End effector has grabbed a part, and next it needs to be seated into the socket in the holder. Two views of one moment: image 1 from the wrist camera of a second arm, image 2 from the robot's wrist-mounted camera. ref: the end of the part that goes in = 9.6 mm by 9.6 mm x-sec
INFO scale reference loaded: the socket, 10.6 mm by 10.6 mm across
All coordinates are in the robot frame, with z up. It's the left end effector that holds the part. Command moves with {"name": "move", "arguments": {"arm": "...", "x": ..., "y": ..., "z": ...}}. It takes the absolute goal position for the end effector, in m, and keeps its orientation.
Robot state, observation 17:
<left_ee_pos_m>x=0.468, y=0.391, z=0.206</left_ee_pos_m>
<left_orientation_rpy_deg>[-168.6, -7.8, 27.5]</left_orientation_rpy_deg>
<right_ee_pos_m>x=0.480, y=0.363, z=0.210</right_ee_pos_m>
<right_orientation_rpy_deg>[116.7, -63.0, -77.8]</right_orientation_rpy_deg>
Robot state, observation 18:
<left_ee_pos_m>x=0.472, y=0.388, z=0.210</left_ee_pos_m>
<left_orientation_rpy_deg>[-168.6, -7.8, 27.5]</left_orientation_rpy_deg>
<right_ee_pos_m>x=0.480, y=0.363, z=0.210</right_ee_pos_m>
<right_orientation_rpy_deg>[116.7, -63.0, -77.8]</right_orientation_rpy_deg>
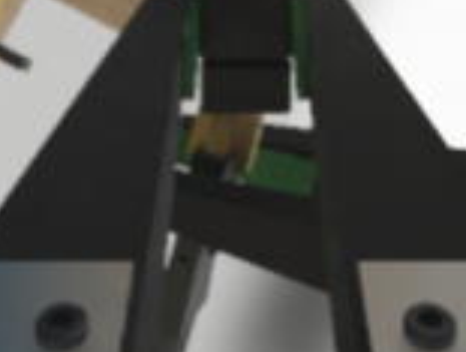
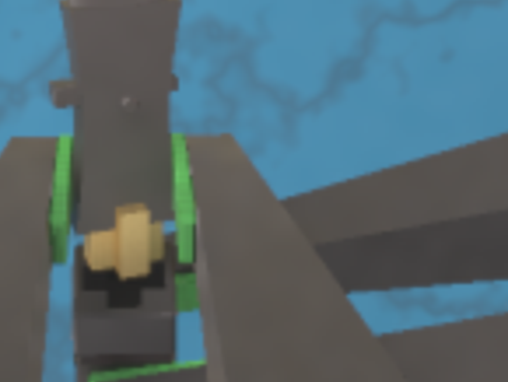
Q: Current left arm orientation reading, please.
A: [-168.6, -7.8, 27.5]
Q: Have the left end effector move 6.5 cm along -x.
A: {"name": "move", "arguments": {"arm": "left", "x": 0.407, "y": 0.388, "z": 0.210}}
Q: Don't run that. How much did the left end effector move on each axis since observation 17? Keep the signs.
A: x=0.004, y=-0.003, z=0.004
